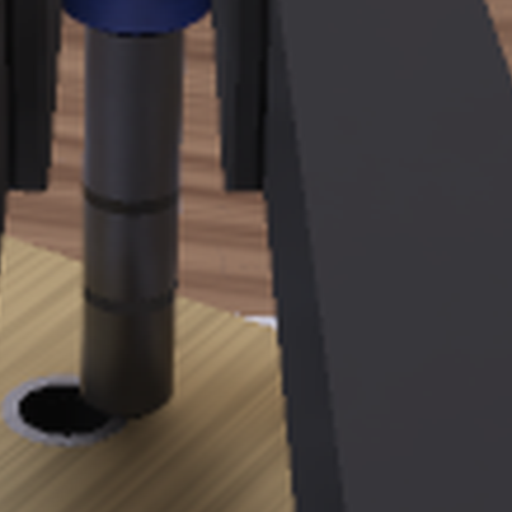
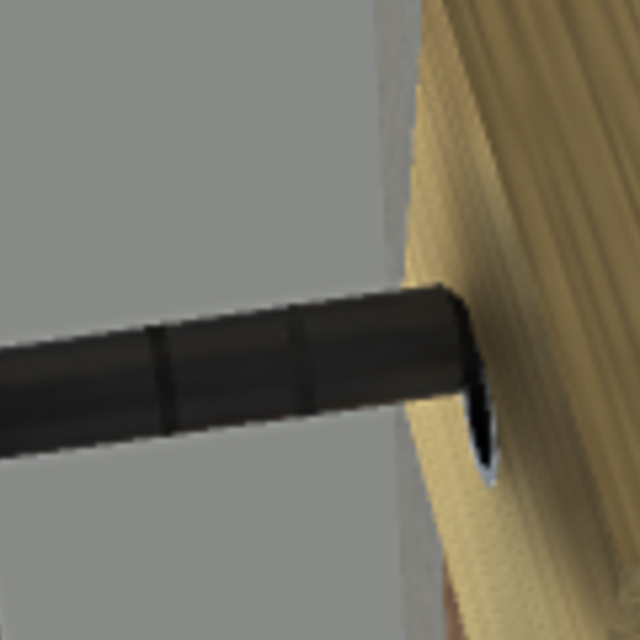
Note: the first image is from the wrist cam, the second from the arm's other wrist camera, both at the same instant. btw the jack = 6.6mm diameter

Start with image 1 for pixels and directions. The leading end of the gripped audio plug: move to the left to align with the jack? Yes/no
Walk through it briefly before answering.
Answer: Tip at (126, 401), jack at (65, 410)
Gap along the axis ≈ 0.2 mm
Pushed straight in, it lands at (126, 404)
Its miss has a component of 60.3 px to the right
Scale that way ≈ 14.66 px/mm
Offset = 60.3 / 14.66 = 4.1 mm
Answer: Yes
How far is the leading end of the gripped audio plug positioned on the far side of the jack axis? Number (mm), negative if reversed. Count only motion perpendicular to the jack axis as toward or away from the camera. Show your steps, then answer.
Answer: Image 1: tip at (126, 401), jack at (65, 410)
Image 2: tip at (466, 336), jack at (478, 410)
Let g be the gap along the axis, d the offset away from image 1's camera, and s the offset to the right in image 1
s ≈ 4.1 mm
In image 1 it looks 0.7 mm out along the axis: 0.83 g + 0.56 d - 0.01 s = 0.7
In image 2 it looks 0.0 mm out along the axis: 0.98 g + 0.17 d - 0.07 s = 0.0
Solving: g = 0.1 mm, d = 1.2 mm
Answer: 1.2
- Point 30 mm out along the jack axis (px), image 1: (75, 11)
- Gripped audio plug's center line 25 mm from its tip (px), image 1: (134, 75)
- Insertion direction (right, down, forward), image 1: [-0.02, 0.95, 0.31]
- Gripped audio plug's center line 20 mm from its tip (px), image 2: (109, 388)
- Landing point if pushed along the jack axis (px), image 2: (469, 336)
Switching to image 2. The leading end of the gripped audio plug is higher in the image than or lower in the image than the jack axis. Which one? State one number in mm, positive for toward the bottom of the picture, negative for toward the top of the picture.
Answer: -4.2
